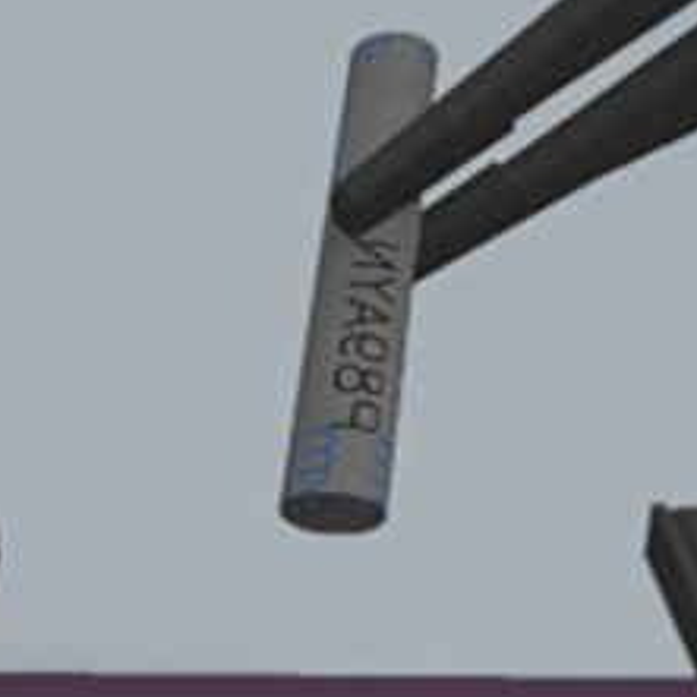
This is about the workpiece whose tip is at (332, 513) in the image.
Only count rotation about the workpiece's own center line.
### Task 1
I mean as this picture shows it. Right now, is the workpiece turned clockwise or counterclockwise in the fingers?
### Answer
Counterclockwise
